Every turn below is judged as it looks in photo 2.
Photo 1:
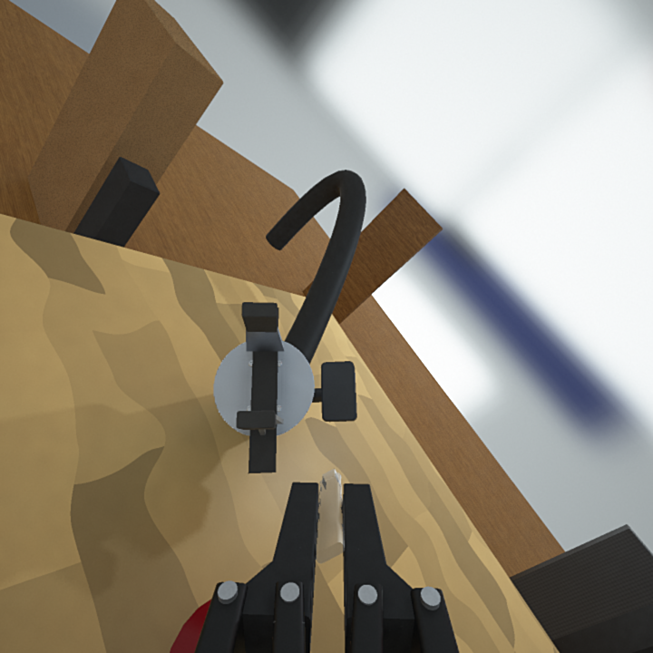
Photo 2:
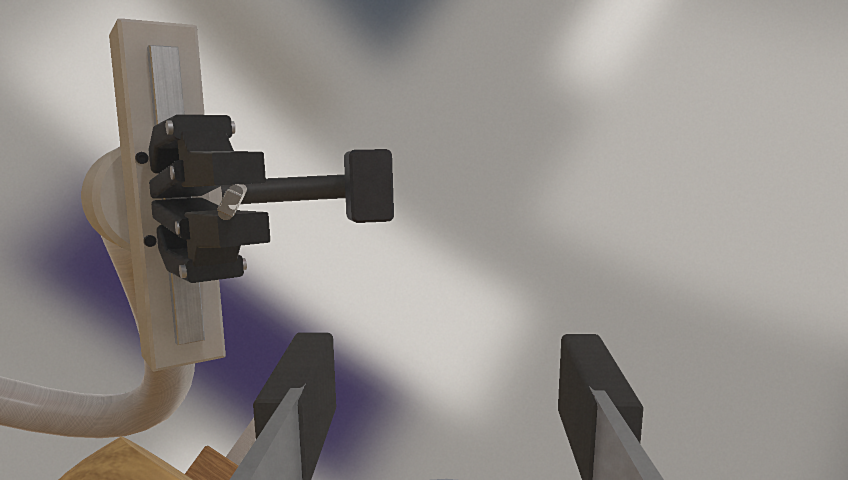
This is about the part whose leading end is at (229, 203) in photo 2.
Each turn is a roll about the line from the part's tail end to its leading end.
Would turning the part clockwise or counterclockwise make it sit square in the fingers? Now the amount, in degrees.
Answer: Counterclockwise, 29 degrees
